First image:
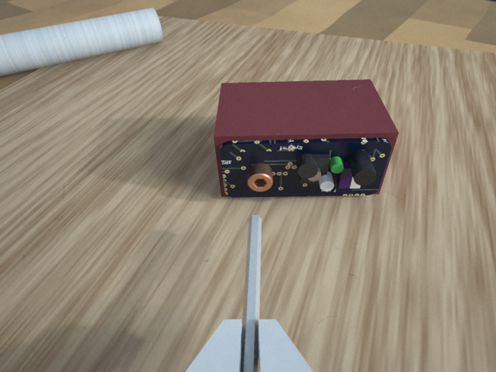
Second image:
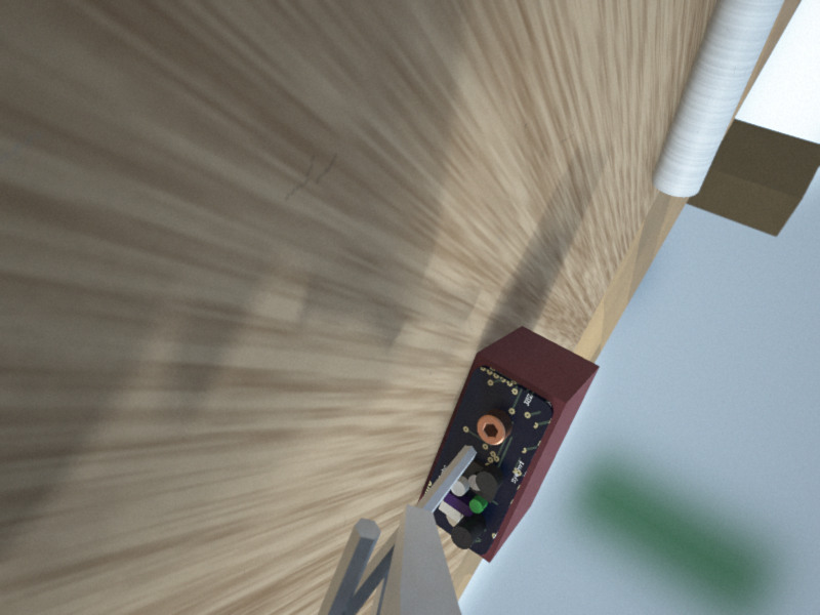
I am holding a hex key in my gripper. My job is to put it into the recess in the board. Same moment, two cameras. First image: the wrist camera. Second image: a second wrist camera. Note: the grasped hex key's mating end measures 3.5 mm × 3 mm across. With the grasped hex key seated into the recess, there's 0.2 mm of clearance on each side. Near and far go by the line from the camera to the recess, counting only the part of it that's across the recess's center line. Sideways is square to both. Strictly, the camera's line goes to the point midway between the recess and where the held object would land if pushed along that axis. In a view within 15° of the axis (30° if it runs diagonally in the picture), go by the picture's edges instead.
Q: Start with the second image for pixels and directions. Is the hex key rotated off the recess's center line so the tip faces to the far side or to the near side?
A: far side
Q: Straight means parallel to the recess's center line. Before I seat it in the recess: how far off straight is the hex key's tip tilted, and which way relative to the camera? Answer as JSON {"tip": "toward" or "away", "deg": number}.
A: {"tip": "away", "deg": 4}
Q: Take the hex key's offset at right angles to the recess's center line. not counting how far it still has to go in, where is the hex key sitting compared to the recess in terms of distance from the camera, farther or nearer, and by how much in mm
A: nearer, 1.8 mm
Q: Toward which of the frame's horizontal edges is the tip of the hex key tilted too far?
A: Toward the top edge
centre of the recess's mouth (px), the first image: [260, 183]
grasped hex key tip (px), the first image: [255, 218]
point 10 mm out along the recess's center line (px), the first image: [260, 207]
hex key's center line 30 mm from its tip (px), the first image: [250, 319]
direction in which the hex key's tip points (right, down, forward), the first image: [0.04, -0.60, 0.80]
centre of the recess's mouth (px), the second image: [490, 430]
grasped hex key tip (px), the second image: [469, 451]
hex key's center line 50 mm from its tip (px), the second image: [358, 592]
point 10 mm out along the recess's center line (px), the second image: [473, 446]
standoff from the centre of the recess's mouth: 15.0 mm
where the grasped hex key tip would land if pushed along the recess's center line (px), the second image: [495, 427]
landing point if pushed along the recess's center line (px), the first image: [255, 181]
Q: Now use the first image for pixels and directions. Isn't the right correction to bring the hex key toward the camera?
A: No
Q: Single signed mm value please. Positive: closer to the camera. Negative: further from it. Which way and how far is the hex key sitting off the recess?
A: 1.0
